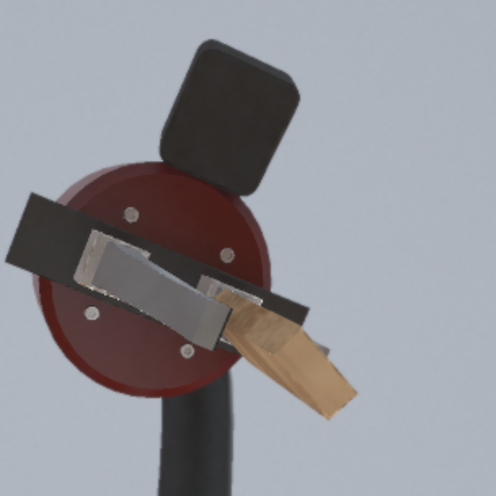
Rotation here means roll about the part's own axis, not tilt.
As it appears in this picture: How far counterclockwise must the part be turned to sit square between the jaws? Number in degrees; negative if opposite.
25
